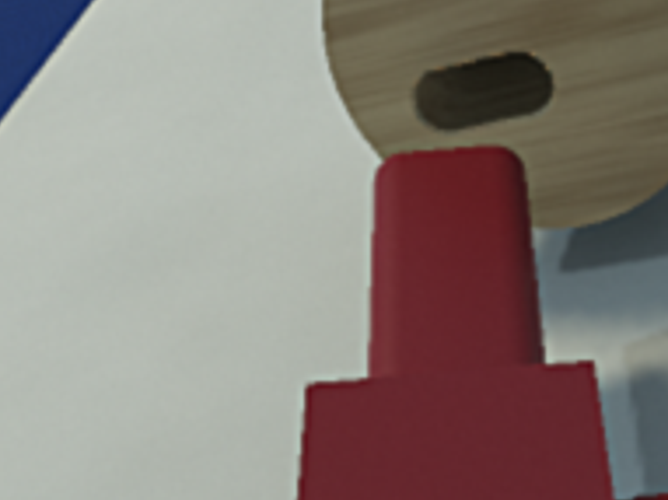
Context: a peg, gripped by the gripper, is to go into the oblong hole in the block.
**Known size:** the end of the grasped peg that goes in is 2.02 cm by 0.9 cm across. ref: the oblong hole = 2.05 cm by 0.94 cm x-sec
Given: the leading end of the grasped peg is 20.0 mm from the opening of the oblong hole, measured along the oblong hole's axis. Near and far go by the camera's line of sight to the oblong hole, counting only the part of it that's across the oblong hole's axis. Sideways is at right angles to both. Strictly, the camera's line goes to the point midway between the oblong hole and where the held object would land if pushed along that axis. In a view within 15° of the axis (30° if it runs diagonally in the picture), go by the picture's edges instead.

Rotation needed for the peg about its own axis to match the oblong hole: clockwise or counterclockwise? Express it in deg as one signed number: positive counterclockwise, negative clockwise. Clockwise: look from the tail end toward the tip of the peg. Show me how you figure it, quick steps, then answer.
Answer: Across its tip, its midline runs from (379, 184) to (519, 172)
Matched to the oblong hole, that would run from (383, 201) to (516, 154)
So it's rolled about 15° clockwise
Final answer: 15

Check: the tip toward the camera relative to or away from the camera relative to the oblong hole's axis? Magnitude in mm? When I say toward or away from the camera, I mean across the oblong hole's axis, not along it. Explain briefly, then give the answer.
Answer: Tip at (449, 178), oblong hole at (482, 94)
Gap along the axis ≈ 20.0 mm
Pushed straight in, it lands at (485, 102)
Its miss has a component of 5.8 px away from the camera
Scale that way ≈ 6.38 px/mm
Offset = 5.8 / 6.38 = 0.9 mm
Final answer: 0.9 mm away

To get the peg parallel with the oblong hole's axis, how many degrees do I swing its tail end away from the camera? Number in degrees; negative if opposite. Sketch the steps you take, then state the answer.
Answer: Tip at (449, 178)
50 mm back along its center line: (457, 385)
If it were straight, that would be at (340, 412)
The difference has a component of 63.1 px toward the camera
At about 6.76 px/mm, that's 63.1 / 6.76 = 9.3 mm
Its tail end leans asin(9.3 / 50) = 11° that way, so its tip points away from the camera
Final answer: 11

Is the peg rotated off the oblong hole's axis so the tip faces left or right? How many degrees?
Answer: 12 degrees left

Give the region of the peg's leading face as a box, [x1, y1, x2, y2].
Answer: [378, 147, 520, 208]

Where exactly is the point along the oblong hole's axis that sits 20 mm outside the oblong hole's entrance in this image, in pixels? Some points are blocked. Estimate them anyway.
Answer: (446, 170)

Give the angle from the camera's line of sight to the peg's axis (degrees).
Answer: 26

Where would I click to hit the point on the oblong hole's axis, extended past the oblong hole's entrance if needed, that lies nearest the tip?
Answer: (446, 170)
